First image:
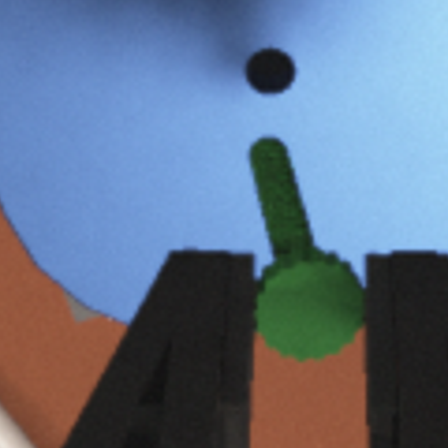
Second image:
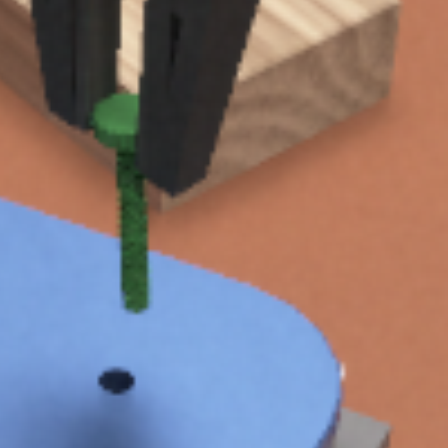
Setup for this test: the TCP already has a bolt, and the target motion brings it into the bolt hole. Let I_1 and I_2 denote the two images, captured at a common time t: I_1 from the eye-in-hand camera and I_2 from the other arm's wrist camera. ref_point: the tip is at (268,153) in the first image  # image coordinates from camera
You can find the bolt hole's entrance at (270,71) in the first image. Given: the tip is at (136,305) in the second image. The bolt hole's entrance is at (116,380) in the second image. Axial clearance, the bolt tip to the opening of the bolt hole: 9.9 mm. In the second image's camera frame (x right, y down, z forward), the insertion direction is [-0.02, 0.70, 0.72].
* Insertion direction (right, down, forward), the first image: [-0.01, -0.40, 0.92]
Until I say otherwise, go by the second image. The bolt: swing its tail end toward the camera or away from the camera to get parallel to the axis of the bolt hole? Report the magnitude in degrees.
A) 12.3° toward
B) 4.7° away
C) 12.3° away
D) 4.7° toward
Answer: D
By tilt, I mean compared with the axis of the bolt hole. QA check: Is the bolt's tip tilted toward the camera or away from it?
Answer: The tip is tilted 4.7° toward the camera.
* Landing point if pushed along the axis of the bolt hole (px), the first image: (266,100)
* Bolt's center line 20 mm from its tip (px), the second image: (130,147)
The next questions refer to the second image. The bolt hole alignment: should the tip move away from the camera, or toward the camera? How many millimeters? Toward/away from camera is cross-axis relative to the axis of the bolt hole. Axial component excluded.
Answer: Toward, 1.5 mm
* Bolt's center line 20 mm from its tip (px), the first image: (302,282)
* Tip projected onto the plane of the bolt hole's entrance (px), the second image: (134,371)
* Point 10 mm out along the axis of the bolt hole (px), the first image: (272,123)
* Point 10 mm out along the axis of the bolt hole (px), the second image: (118,313)
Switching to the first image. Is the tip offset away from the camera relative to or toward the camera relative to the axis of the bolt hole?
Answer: Away
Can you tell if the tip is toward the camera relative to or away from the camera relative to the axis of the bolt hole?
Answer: Away
